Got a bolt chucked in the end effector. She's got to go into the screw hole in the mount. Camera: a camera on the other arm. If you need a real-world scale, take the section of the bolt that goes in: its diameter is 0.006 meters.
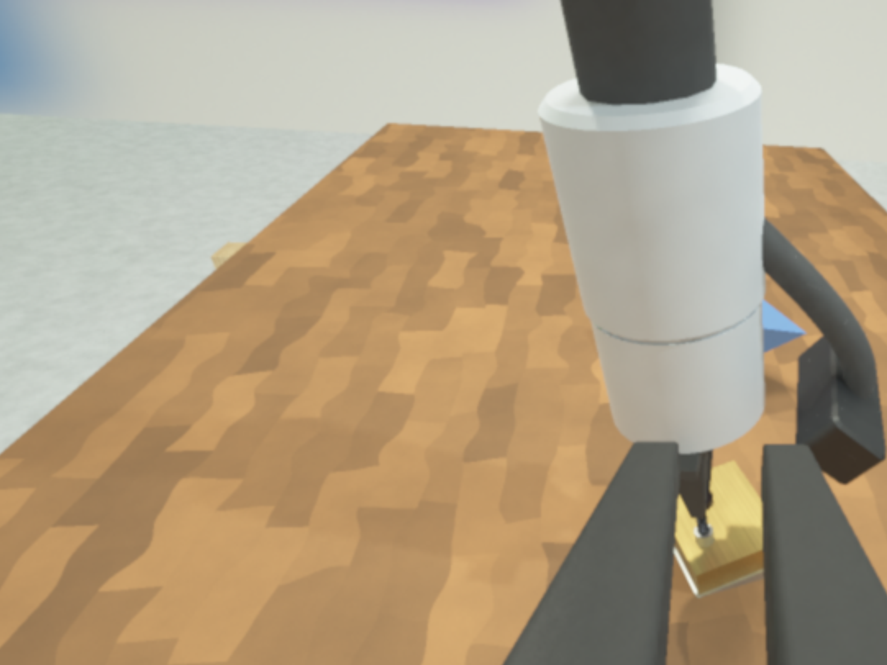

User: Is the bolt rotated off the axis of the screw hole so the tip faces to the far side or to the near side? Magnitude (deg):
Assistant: Hard to tell from this view: somewhere between 7° to the near side and 30° to the far side. I'd look again from closer, or from another side.
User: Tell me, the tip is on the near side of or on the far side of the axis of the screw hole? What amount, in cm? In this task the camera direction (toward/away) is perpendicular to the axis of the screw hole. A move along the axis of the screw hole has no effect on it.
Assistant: Near side, 0.01 cm
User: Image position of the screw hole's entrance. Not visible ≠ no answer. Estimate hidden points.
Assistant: [703, 530]
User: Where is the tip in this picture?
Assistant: [702, 529]
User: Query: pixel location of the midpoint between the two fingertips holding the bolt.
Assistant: [701, 501]
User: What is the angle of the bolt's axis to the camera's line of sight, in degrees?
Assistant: 41°
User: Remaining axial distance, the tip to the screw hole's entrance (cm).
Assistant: 0.13 cm
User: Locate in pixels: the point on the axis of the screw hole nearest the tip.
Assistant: [703, 528]
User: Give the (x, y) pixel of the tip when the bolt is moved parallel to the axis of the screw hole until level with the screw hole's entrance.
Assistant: [703, 530]
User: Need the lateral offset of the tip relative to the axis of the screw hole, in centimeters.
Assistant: 0.04 cm
